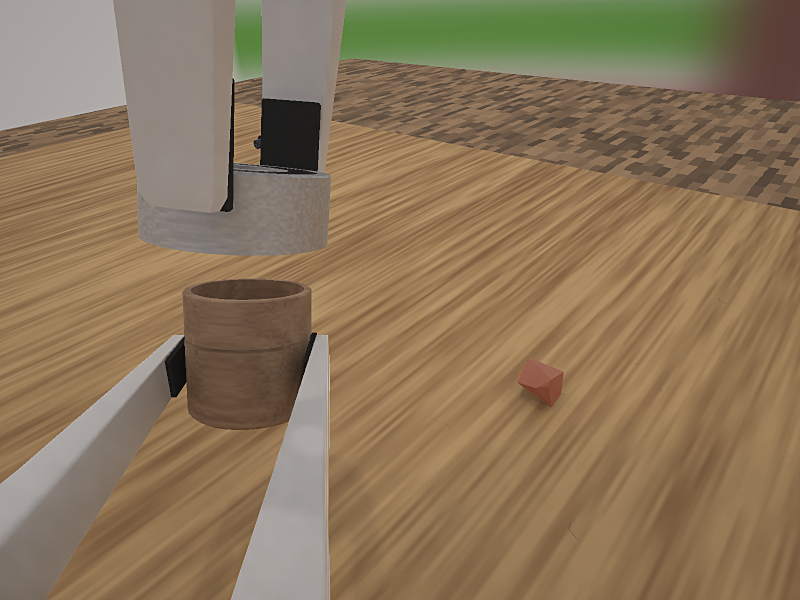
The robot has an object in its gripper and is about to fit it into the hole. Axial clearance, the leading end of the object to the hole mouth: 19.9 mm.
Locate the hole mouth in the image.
(248, 288)

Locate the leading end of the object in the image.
(237, 237)

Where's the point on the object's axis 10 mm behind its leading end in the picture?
(238, 176)

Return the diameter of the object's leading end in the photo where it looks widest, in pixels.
188

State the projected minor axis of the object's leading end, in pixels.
31

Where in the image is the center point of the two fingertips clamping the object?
(248, 200)

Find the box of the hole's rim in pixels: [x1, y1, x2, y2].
[191, 279, 304, 299]

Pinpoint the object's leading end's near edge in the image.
(236, 255)

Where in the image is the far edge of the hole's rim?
(248, 279)

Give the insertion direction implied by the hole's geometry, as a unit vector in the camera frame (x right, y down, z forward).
[-0.03, 0.98, 0.20]

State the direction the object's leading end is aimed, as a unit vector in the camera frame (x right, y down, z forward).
[-0.09, 0.96, 0.26]

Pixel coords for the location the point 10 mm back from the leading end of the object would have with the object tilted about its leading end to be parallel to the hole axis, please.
(235, 176)

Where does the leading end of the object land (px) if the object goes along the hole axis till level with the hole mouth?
(240, 351)

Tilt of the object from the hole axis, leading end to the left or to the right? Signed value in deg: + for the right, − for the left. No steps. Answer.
-2

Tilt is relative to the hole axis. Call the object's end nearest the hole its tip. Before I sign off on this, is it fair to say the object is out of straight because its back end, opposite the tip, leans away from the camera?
No

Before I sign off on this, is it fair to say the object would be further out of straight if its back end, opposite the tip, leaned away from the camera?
No

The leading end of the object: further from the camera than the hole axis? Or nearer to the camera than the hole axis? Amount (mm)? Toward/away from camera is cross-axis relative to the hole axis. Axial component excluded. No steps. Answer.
60 mm nearer

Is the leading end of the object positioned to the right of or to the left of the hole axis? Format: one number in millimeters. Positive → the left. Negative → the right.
2

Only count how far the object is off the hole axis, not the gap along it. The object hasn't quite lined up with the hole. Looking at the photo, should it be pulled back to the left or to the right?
It should be pulled back to the right.
